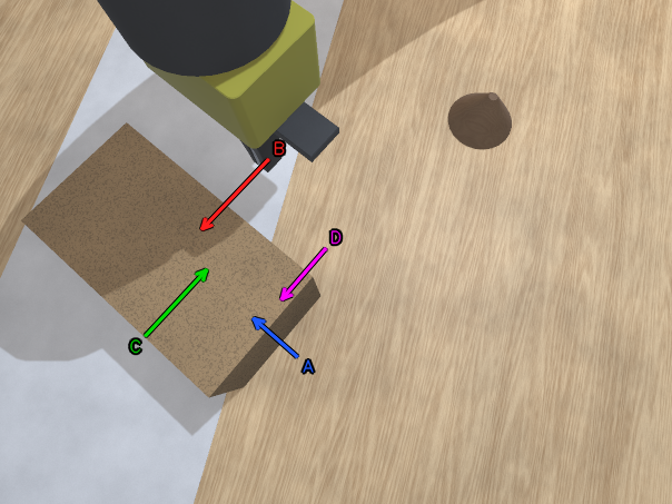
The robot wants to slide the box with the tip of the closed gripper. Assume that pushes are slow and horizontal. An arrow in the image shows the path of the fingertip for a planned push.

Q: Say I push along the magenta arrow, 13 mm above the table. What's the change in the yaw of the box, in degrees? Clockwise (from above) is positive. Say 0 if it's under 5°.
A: 17
